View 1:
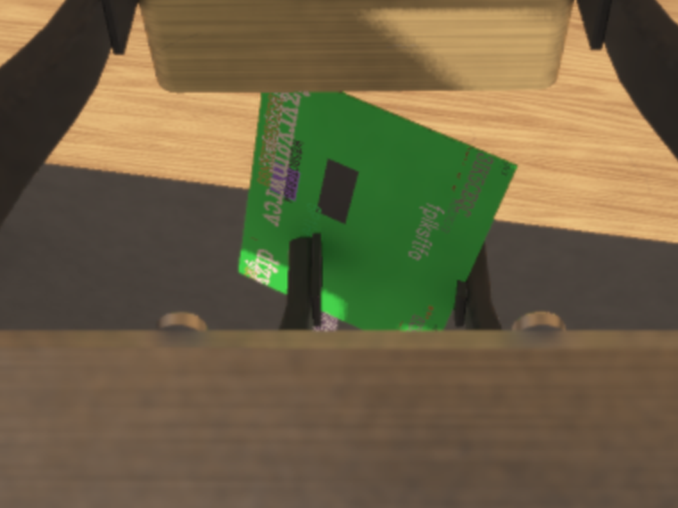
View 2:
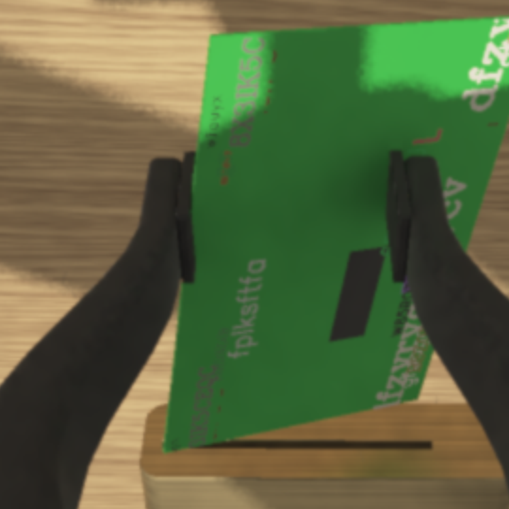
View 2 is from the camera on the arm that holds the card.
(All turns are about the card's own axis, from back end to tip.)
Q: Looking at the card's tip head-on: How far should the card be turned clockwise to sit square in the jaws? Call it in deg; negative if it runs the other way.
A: -23
